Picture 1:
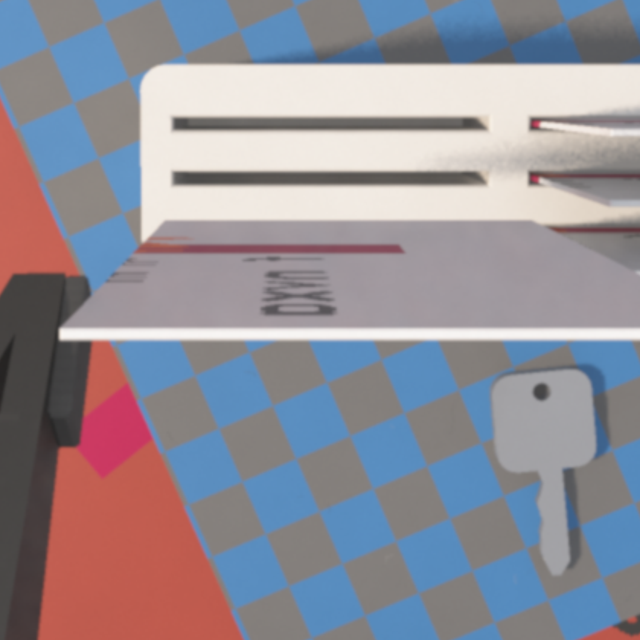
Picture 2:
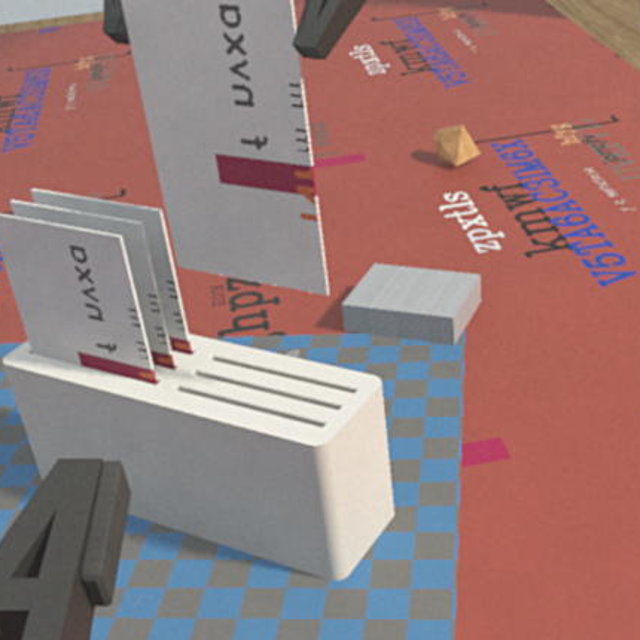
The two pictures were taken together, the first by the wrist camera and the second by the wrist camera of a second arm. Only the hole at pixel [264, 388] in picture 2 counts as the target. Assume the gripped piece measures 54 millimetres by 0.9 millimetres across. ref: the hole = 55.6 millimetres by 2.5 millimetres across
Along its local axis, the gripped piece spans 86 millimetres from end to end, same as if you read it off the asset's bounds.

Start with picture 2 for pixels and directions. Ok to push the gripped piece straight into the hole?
No. Shift the gripped piece 1.6 mm left and 4.0 mm toward the camera. Then slide it straight in.
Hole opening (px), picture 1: (331, 178)
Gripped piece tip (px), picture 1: (348, 222)
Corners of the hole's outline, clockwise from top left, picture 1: (173, 171), (489, 171), (489, 185), (173, 185)
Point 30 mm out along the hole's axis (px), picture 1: (338, 191)
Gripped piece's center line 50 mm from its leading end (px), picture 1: (371, 270)
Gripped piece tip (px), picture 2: (250, 280)
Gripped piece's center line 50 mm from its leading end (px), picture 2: (223, 116)
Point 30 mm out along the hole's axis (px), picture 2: (249, 305)
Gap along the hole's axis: 36.0 mm
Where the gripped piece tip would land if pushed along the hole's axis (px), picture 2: (268, 381)
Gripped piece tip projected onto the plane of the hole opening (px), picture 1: (338, 202)
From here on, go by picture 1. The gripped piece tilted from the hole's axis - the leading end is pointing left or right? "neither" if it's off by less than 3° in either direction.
neither
